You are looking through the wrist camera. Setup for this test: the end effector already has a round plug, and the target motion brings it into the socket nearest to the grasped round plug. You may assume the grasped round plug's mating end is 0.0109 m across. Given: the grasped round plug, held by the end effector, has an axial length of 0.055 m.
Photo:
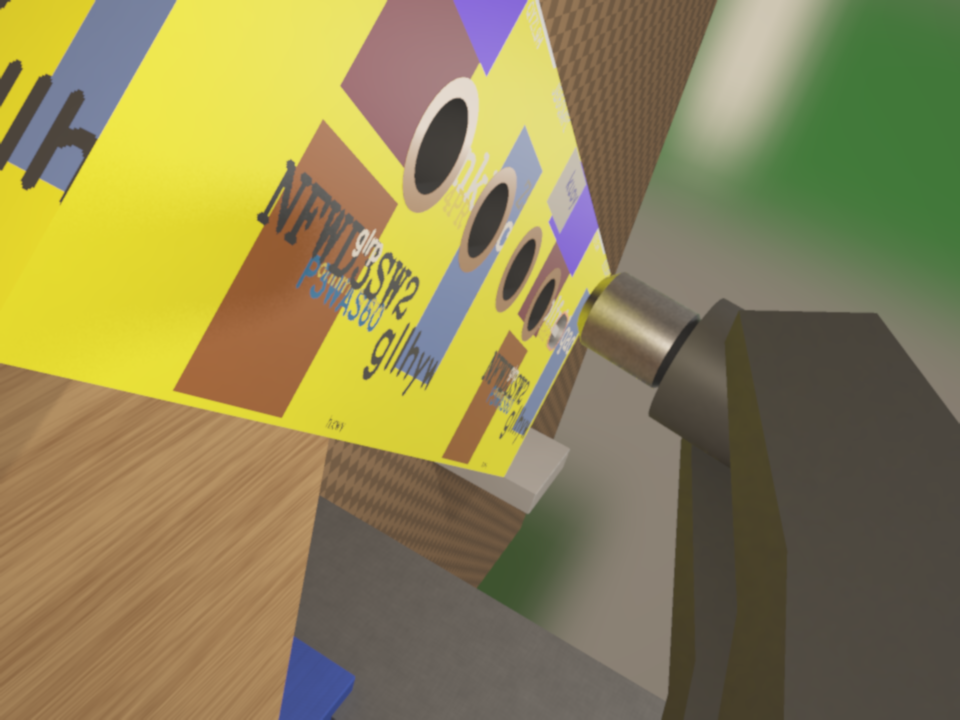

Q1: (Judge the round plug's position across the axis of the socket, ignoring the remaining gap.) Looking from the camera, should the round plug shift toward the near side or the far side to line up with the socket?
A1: Far side
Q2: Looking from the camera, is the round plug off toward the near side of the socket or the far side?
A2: Near side
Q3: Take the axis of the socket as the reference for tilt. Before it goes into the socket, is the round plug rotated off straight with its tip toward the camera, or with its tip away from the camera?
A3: It's rotated with its tip away from the camera.
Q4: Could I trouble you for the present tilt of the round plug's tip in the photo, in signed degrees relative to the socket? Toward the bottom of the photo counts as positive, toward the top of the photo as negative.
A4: -5°
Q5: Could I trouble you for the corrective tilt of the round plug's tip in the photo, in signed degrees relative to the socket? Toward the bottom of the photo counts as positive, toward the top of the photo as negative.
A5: +5°
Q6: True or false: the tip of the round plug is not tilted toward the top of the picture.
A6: False
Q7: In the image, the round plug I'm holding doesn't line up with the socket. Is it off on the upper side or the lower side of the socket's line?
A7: lower
